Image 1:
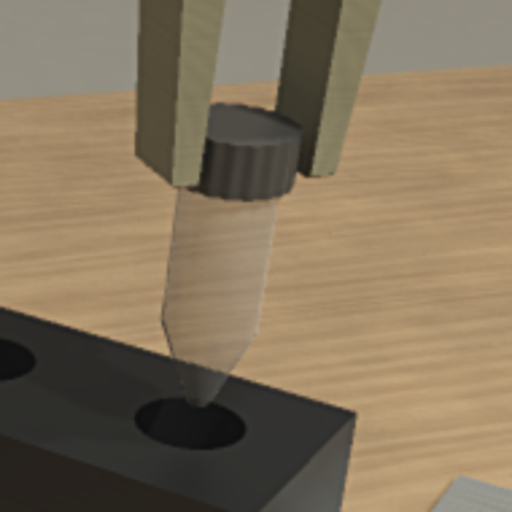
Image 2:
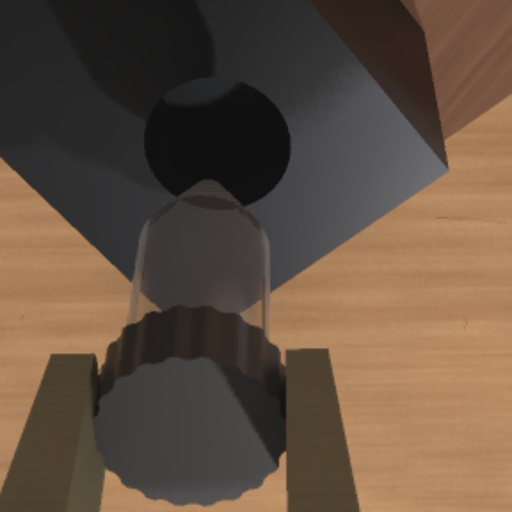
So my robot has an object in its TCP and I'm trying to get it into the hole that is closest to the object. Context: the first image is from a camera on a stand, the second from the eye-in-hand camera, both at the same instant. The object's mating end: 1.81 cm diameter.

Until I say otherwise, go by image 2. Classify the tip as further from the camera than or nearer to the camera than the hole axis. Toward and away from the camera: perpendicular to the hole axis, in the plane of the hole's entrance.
further
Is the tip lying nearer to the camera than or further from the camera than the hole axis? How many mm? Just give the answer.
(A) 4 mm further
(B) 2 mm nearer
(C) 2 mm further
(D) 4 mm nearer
A
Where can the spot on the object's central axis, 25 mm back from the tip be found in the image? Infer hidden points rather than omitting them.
[201, 288]
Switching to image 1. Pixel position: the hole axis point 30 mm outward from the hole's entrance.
[207, 280]
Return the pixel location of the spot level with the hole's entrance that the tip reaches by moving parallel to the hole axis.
[193, 433]
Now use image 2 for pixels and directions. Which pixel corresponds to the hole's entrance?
[217, 145]
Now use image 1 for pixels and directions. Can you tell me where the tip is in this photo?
[197, 400]
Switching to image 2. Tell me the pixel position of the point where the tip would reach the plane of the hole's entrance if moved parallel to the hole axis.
[211, 170]
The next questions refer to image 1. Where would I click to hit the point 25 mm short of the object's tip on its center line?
[215, 280]
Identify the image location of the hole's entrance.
[190, 423]
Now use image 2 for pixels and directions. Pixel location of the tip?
[208, 192]
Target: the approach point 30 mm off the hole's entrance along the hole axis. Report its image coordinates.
[207, 251]
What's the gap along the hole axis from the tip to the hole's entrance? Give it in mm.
7 mm
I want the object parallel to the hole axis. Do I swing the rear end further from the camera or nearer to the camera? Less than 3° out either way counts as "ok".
ok
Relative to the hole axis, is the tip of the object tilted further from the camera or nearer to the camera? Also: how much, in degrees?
1° nearer
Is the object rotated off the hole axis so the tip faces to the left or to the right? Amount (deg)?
1° left
